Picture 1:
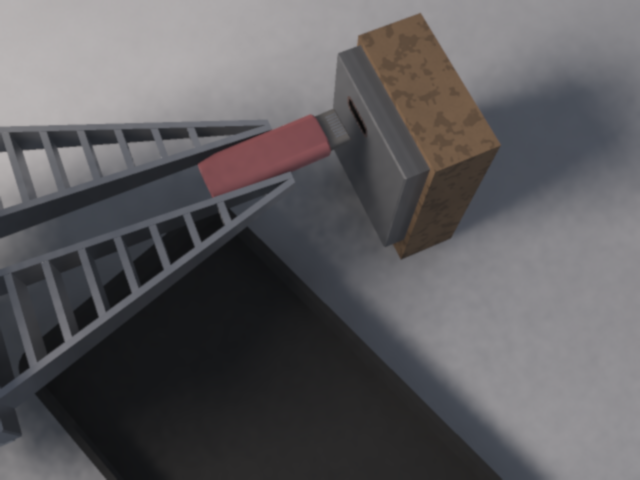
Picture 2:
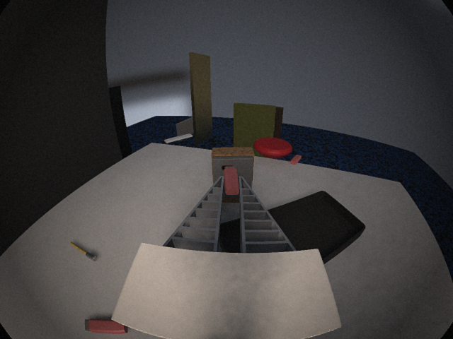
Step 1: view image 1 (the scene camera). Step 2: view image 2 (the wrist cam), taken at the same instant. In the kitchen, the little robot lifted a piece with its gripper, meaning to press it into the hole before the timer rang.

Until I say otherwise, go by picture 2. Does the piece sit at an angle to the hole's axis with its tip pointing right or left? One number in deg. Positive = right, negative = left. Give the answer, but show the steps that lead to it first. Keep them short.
Tip at [229, 167]
30 mm back along its center line: [231, 182]
If it were straight, that would be at [230, 182]
The difference has a component of 1.1 px right
At about 1.01 px/mm, that's 1.1 / 1.01 = 1.1 mm
Its rear end leans asin(1.1 / 30) = 2° that way, so its tip points left
Answer: -2
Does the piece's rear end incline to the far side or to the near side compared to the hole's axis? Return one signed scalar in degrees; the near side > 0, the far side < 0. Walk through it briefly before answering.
If it were straight, the piece would be seen about 29° from end-on
It's seen about 29° from end-on
Its rear end leans 29 - 29 = 0°
Answer: 0
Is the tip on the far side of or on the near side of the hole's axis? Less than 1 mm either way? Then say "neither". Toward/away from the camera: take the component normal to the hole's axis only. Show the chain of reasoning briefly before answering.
Picture 2: tip at [229, 167], hole at [227, 167]
Picture 1: tip at [341, 125], hole at [357, 116]
Let g be the gap along the axis, d the offset away from picture 2's camera, and s the offset to the right in picture 2
s ≈ 2.9 mm
In picture 2 it looks 0.1 mm out along the axis: 0.49 g + 0.87 d - 0.01 s = 0.1
In picture 1 it looks 5.5 mm out along the axis: 0.96 g + 0.25 d - 0.13 s = 5.5
Solving: g = 7.1 mm, d = -3.9 mm
Answer: near side
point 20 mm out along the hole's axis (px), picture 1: [300, 138]
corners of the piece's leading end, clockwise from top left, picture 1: [333, 106], [351, 138], [349, 144], [332, 113]
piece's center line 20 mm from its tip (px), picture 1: [283, 150]
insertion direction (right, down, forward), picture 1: [0.91, -0.38, 0.17]
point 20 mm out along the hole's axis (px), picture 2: [227, 176]
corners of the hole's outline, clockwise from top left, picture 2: [222, 166], [232, 165], [232, 169], [222, 169]
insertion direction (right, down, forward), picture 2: [0.01, -0.49, 0.87]
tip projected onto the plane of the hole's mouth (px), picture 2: [229, 164]
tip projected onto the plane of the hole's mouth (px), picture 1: [362, 117]
